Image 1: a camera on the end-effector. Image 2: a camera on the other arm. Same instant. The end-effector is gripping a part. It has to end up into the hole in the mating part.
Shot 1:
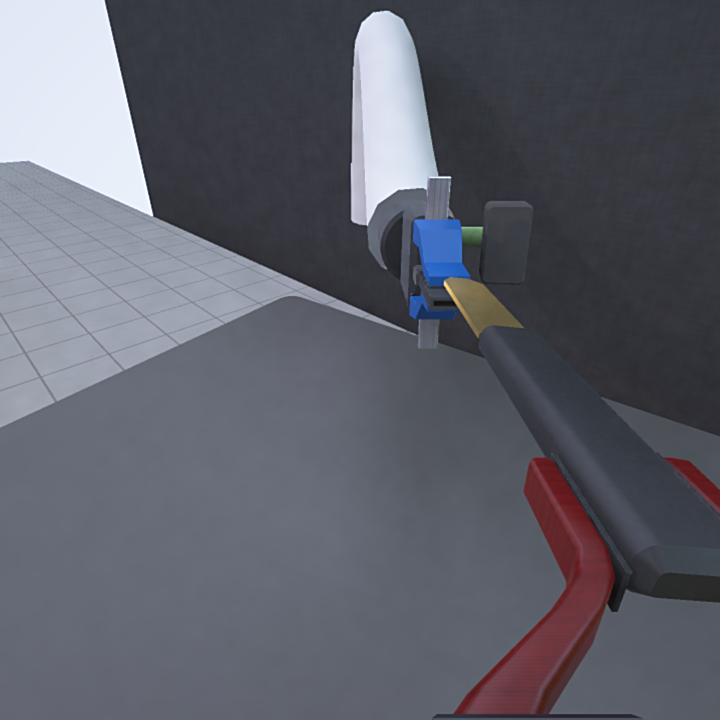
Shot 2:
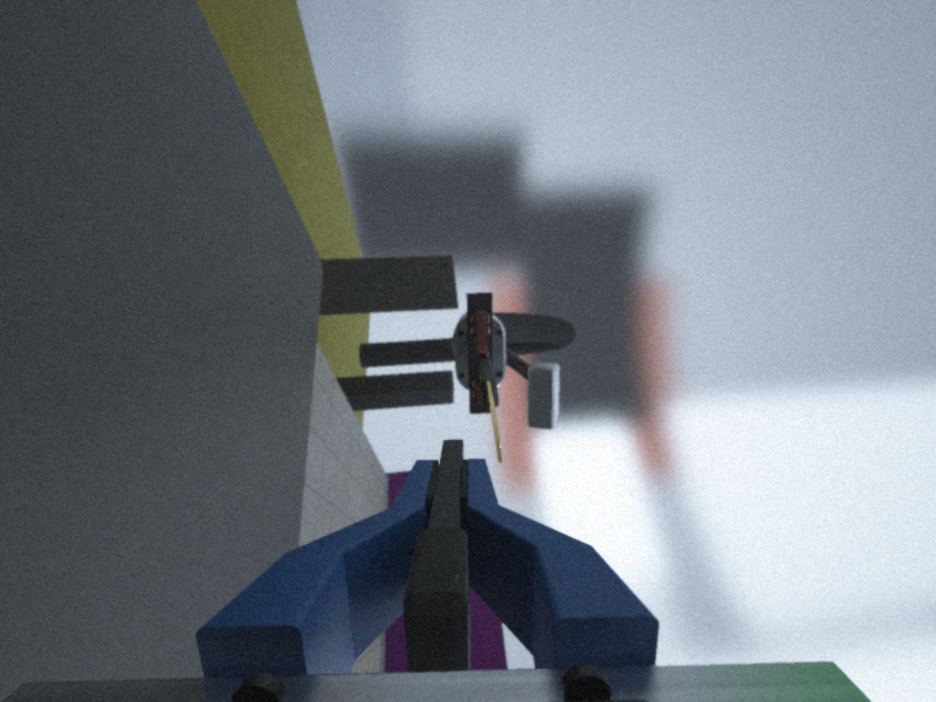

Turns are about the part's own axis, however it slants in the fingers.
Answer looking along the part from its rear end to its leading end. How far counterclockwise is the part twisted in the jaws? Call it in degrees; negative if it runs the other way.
-6.1

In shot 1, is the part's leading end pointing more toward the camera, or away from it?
away

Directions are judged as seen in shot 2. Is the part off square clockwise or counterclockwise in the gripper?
counterclockwise

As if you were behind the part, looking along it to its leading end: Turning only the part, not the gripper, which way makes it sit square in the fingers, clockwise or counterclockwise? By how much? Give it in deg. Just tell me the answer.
6.1° counterclockwise

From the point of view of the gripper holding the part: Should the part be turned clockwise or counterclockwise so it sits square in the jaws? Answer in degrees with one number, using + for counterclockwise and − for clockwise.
+6.1
